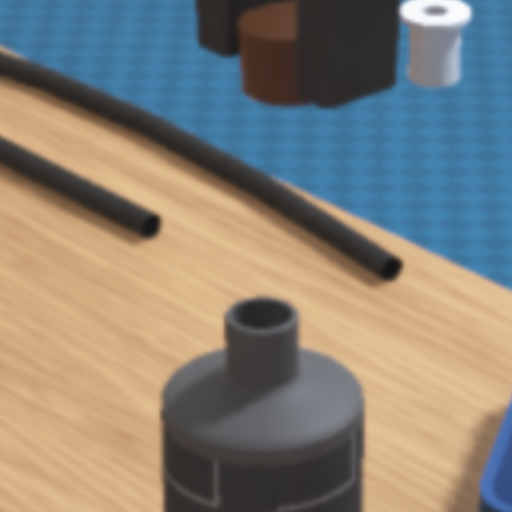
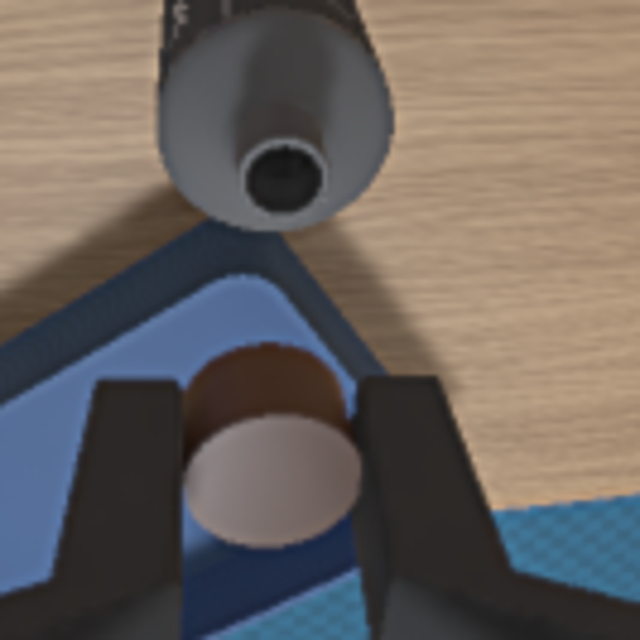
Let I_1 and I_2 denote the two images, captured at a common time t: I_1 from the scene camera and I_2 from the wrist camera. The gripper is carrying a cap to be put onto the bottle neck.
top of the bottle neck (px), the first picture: (262, 314)
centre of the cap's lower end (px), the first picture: (293, 86)
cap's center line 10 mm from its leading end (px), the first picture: (291, 31)
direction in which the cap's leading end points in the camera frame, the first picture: [0.01, 0.91, 0.41]
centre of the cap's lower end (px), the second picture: (261, 407)
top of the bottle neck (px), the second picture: (283, 180)
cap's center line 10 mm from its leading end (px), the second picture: (271, 471)
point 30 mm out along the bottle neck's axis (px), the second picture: (301, 303)
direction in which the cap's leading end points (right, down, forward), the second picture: [-0.05, -0.47, 0.88]
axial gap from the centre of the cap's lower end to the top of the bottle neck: 45.2 mm
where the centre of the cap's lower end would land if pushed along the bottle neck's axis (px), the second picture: (245, 198)
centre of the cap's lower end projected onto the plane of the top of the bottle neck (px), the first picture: (293, 320)
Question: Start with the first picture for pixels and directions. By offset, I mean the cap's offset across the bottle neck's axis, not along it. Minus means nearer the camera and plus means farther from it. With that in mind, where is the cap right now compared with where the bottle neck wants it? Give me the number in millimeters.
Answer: -2.3 mm
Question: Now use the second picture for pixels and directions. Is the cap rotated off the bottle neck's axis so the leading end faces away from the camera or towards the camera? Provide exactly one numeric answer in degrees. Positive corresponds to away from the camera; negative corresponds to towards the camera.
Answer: 0
